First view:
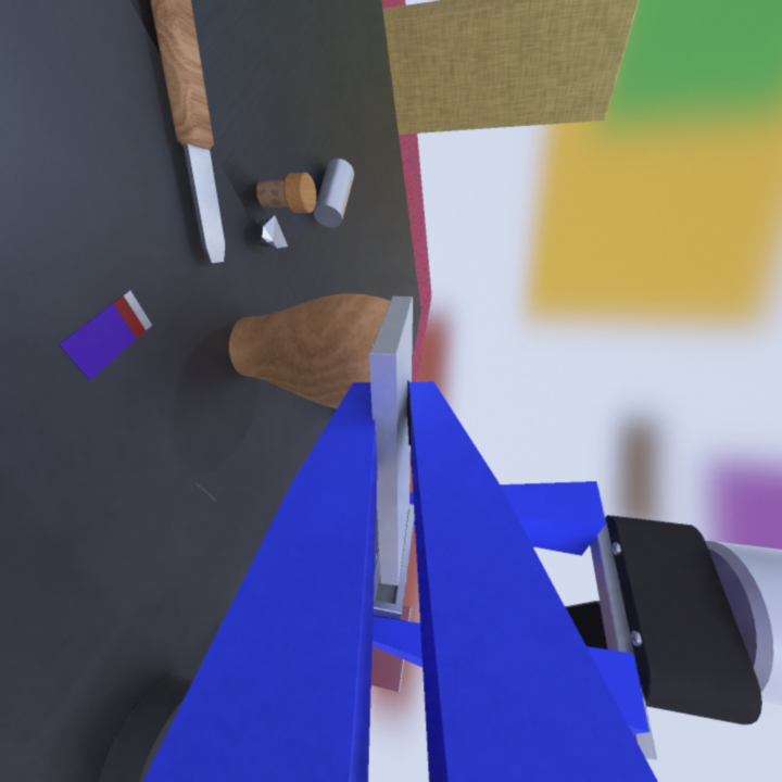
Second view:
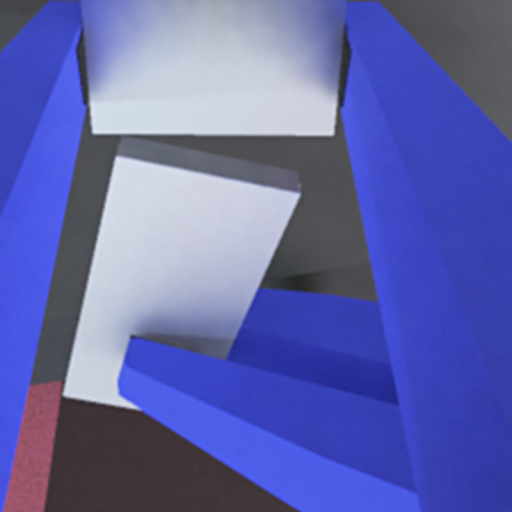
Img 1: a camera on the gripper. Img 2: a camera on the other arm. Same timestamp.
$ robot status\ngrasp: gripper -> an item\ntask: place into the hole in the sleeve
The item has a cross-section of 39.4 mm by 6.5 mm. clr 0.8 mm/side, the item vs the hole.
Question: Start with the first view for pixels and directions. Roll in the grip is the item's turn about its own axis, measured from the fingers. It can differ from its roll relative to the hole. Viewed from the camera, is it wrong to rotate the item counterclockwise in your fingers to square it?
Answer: No
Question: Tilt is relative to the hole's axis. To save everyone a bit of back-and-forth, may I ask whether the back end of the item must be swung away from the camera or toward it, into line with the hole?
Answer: Toward
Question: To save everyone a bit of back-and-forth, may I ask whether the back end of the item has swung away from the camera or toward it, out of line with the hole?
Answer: Away
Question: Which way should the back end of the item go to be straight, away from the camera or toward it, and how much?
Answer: Toward the camera, 13 degrees.
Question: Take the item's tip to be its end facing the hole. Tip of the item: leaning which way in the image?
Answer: Right
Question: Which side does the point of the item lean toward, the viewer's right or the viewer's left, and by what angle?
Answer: The viewer's right, 8°
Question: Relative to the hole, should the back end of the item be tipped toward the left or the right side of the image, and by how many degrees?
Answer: Toward the right side, 8 degrees
